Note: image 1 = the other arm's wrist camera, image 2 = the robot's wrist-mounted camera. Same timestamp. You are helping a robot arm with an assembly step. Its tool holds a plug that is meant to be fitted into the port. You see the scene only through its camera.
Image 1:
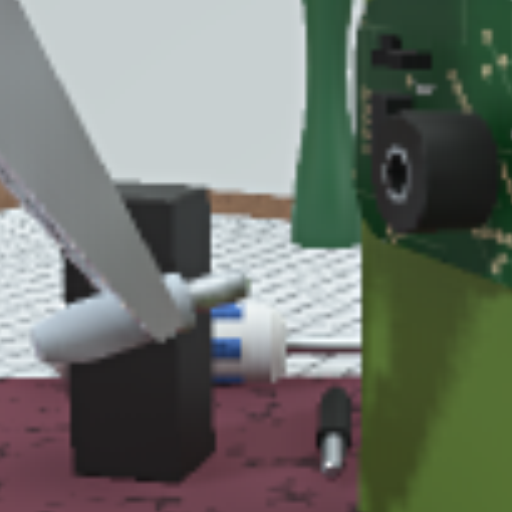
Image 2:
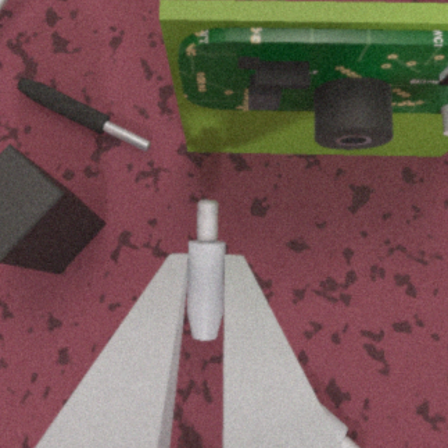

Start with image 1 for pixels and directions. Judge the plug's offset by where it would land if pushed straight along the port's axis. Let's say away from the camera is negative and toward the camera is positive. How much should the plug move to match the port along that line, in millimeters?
+37.3 mm

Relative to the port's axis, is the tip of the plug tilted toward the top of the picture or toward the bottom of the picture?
Up

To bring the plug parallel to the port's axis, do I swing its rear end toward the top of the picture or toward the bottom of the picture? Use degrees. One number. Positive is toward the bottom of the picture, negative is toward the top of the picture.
-12

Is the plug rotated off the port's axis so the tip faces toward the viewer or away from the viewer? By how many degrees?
Toward, 3°

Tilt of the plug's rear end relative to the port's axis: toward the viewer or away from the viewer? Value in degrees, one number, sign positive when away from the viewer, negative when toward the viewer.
3
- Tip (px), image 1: (245, 281)
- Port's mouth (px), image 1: (397, 174)
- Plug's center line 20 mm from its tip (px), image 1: (131, 316)
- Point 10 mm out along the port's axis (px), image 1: (334, 177)
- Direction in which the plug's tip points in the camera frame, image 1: [0.87, -0.32, 0.39]
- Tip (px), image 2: (208, 200)
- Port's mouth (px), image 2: (353, 140)
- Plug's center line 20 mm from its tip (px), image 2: (206, 276)
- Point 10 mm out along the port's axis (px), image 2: (355, 183)
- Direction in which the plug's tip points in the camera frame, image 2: [0.03, -1.00, 0.02]
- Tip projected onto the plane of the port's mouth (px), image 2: (209, 160)
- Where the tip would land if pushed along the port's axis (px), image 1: (304, 276)

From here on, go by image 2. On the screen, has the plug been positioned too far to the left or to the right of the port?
It has been positioned too far to the left.

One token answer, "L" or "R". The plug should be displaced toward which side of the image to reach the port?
R
